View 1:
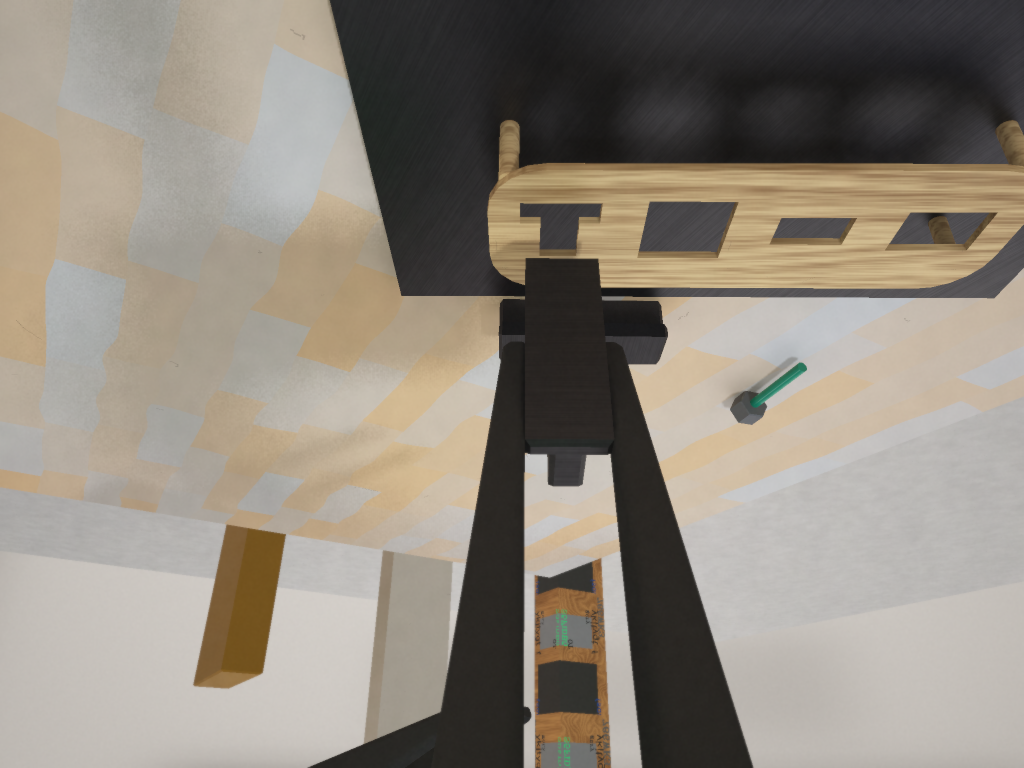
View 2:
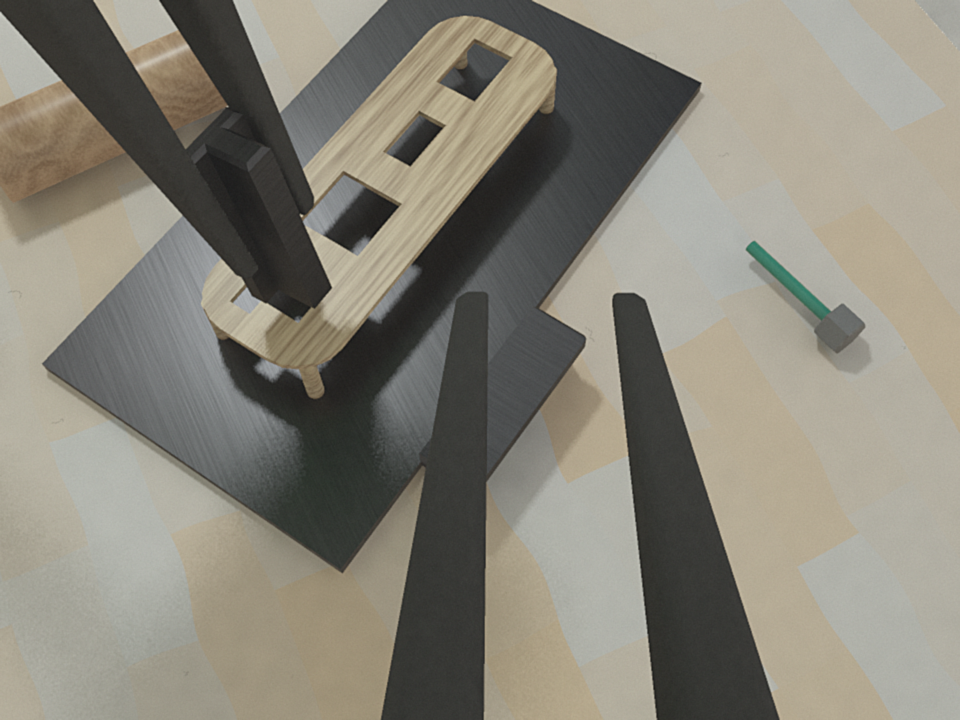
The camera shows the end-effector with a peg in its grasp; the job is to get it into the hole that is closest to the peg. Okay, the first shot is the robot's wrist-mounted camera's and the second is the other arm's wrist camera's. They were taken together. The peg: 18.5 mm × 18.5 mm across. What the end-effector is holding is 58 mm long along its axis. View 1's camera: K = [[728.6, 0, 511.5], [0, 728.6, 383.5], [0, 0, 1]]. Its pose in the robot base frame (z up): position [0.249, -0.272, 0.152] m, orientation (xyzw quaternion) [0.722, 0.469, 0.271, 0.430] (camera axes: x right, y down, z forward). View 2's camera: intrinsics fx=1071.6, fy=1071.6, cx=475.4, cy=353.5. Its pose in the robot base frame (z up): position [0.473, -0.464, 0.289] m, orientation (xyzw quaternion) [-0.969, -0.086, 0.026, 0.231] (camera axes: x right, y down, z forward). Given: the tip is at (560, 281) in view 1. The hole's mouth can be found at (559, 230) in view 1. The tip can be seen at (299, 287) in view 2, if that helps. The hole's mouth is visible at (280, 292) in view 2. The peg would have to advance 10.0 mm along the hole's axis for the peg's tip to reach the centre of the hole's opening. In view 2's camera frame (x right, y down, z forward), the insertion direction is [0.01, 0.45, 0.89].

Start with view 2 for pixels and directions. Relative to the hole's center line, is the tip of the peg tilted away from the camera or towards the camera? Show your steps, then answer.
If it were straight, the peg would be seen about 32° from end-on
It's seen about 40° from end-on
Its back end leans 40 - 32 = 8° away from the camera, so its tip points towards the camera
So: towards

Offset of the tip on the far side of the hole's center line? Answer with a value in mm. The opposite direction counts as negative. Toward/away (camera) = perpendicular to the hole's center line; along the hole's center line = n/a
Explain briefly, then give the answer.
View 2: tip at (299, 287), hole at (280, 292)
View 1: tip at (560, 281), hole at (559, 230)
Let g be the gap along the axis, d the offset away from view 2's camera, and s the offset to the right in view 2
s ≈ 5.3 mm
In view 2 it looks -0.4 mm out along the axis: 0.53 g + 0.85 d - 0.01 s = -0.4
In view 1 it looks 13.1 mm out along the axis: 0.76 g - 0.5 d + 0.42 s = 13.1
Solving: g = 10.0 mm, d = -6.6 mm
So: -6.6

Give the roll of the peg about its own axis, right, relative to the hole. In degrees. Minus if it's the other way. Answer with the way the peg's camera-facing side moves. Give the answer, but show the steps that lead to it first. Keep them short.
Across its tip, its midline runs from (280, 309) to (317, 266)
Matched to the hole, that would run from (280, 309) to (317, 266)
So it's rolled about 0°
So: 0

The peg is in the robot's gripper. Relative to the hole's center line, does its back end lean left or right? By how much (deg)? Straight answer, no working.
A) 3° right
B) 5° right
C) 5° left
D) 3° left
C
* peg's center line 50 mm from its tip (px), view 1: (566, 438)
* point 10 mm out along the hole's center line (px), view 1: (560, 261)
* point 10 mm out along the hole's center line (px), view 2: (274, 274)
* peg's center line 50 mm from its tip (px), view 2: (239, 165)
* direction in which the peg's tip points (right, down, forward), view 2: [0.15, 0.53, 0.84]
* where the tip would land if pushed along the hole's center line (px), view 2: (304, 305)
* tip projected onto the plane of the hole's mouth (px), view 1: (559, 251)

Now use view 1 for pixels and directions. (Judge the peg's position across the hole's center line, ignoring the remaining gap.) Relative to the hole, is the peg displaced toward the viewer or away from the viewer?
Away from the viewer

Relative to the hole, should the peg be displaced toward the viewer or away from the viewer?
Toward the viewer
